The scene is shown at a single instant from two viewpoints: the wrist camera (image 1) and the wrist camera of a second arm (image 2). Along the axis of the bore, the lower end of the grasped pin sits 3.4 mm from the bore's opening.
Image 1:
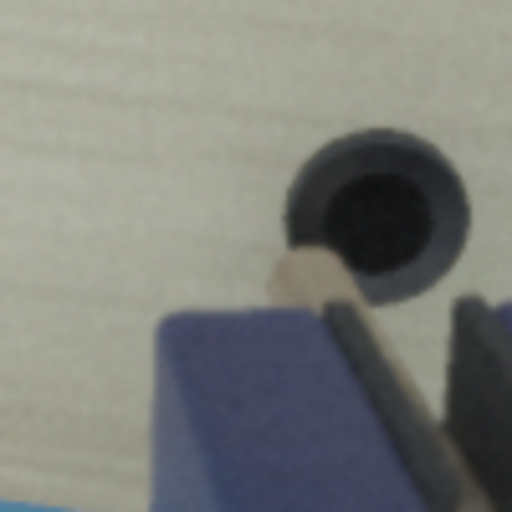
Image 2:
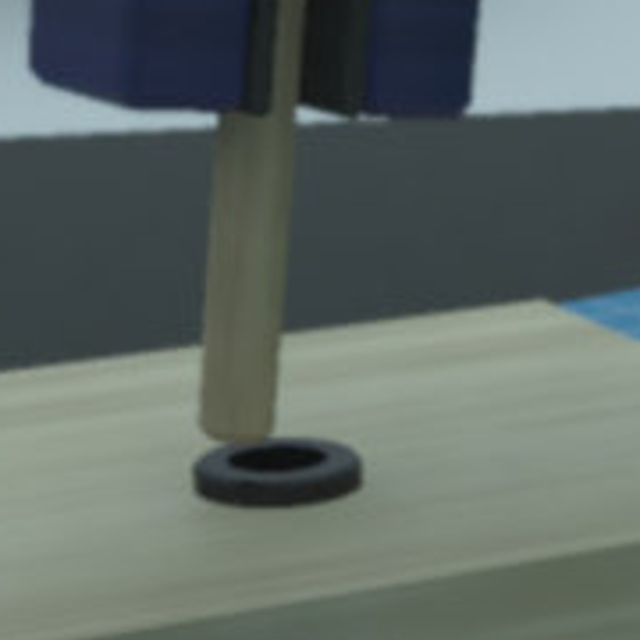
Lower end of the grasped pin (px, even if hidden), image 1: (304, 280)
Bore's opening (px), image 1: (377, 224)
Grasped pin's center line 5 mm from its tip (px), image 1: (319, 306)
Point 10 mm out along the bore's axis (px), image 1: (392, 274)
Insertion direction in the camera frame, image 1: [0.11, -0.41, 0.91]
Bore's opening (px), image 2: (277, 458)
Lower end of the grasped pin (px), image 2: (235, 437)
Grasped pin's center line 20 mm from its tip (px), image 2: (252, 182)
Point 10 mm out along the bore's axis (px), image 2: (271, 337)
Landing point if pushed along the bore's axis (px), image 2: (237, 479)
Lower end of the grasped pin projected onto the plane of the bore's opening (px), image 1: (301, 264)
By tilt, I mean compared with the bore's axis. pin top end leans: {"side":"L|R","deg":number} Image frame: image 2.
{"side":"R","deg":7}
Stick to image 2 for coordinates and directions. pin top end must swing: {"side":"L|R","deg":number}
{"side":"L","deg":7}
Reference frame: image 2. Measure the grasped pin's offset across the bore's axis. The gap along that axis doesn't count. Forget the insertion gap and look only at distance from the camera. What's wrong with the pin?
Too close to the camera.
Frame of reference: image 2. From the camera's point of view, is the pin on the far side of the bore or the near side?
The near side
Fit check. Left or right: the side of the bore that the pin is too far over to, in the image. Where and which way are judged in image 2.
Left
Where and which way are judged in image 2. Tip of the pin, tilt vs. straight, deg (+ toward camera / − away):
3°
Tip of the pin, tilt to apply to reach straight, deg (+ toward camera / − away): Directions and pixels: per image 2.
-3°
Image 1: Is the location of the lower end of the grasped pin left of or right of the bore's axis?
Left
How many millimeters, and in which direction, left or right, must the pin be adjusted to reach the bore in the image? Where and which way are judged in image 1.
6 mm, right
